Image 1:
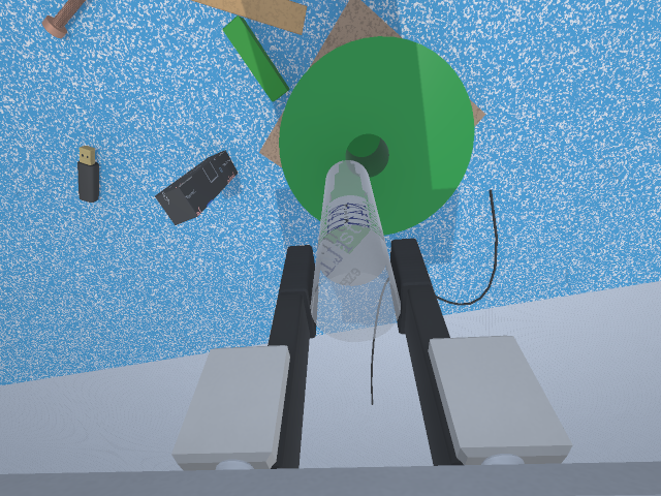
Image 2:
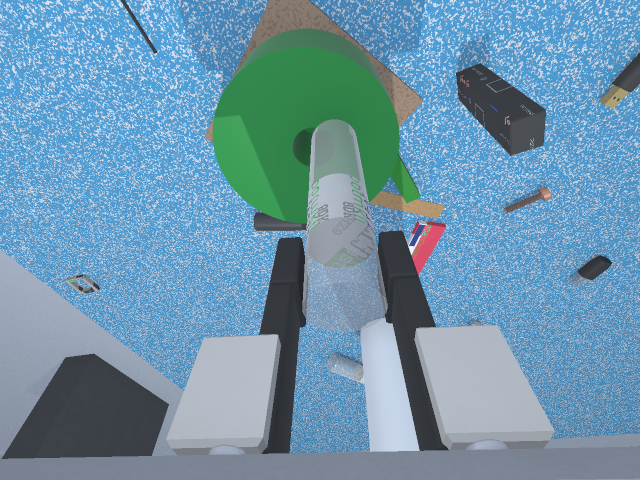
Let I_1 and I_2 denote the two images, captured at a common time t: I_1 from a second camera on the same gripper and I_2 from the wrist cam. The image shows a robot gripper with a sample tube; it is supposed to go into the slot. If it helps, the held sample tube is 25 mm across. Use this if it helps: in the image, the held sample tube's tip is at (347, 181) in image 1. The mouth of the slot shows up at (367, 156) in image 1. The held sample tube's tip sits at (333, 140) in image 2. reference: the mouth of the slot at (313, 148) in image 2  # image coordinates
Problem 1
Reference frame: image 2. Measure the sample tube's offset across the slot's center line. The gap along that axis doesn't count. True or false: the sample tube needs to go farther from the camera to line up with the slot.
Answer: True
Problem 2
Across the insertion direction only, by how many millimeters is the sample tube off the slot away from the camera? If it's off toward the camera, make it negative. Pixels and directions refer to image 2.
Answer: -11 mm
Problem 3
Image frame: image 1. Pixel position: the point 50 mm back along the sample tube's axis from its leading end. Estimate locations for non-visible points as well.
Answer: (349, 217)
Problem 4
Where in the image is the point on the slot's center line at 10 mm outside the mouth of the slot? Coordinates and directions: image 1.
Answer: (368, 161)
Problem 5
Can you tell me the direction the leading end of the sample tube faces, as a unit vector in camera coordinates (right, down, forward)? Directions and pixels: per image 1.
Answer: [0.03, -0.50, 0.87]
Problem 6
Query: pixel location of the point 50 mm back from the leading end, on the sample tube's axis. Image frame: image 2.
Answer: (337, 191)
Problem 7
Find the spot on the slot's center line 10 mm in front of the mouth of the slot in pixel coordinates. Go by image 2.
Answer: (313, 156)
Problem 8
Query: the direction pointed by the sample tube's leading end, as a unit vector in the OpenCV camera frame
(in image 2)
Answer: [0.00, -0.68, 0.74]
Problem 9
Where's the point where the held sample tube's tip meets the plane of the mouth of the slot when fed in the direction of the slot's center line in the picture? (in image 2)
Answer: (333, 130)
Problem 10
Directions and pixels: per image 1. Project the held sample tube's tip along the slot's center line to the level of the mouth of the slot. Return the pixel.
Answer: (347, 174)
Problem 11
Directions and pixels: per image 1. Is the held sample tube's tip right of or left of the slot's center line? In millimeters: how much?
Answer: left, 14 mm
